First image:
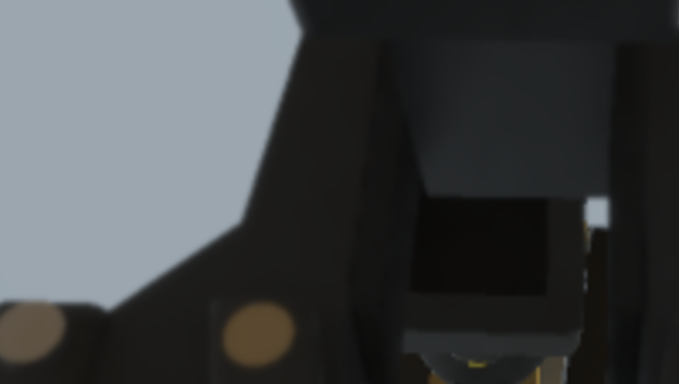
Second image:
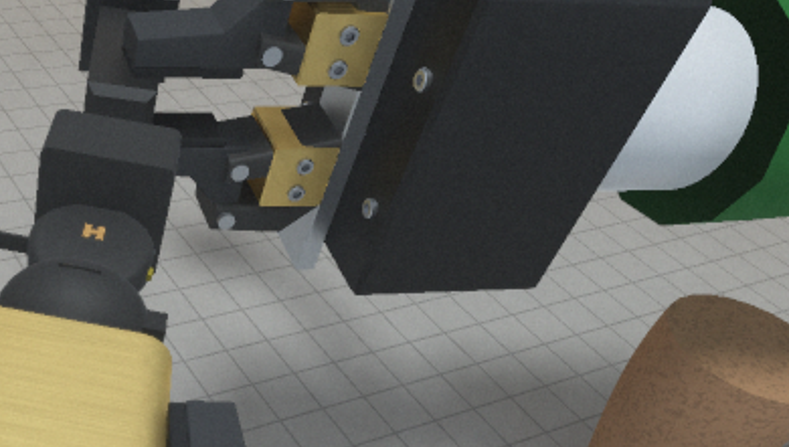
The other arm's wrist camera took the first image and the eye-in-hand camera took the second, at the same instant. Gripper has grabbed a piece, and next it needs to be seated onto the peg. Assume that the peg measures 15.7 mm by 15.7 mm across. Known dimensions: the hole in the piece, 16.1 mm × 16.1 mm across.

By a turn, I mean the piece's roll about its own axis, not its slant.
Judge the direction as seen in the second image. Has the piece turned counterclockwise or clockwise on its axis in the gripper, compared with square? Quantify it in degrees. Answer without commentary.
5° clockwise

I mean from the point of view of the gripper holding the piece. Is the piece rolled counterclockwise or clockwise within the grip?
Clockwise

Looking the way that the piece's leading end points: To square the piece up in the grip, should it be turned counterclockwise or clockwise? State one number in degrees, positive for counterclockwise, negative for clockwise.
+5

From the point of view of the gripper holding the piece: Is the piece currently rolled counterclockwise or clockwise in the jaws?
Clockwise
